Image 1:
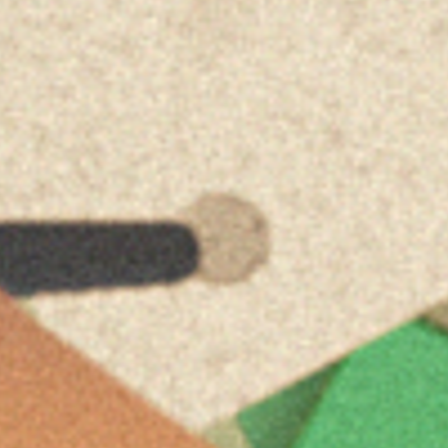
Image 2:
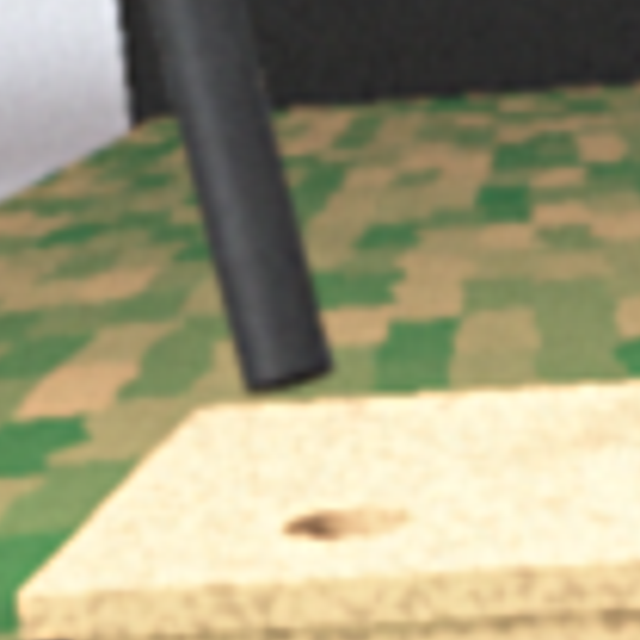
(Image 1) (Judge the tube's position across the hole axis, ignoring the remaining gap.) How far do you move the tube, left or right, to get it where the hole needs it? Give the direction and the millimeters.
5 mm right

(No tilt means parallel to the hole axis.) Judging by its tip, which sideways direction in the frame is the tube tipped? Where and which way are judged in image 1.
Right

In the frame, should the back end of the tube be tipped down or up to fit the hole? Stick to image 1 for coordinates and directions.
down
